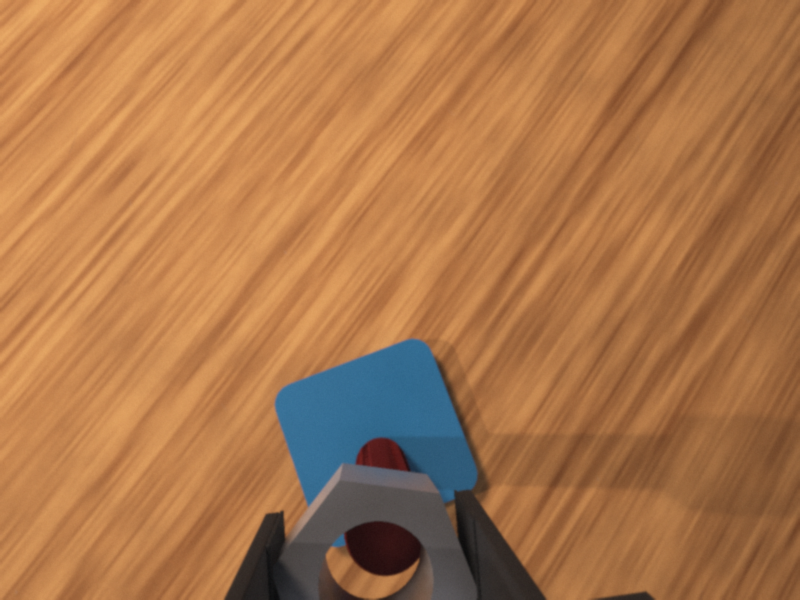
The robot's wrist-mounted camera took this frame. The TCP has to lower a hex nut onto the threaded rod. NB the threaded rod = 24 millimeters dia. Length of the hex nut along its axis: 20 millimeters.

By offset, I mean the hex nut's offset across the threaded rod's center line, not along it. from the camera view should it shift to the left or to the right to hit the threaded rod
to the right

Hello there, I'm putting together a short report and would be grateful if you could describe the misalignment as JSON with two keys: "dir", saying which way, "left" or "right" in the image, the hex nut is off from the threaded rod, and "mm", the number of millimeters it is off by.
{"dir": "left", "mm": 3}

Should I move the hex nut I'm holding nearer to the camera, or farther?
I should move it nearer.

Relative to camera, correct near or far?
Near

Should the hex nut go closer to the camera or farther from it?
Closer

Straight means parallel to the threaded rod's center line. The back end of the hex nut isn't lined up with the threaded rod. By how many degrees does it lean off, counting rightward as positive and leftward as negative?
+2°

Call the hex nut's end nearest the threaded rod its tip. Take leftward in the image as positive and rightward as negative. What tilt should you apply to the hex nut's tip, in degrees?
-2°
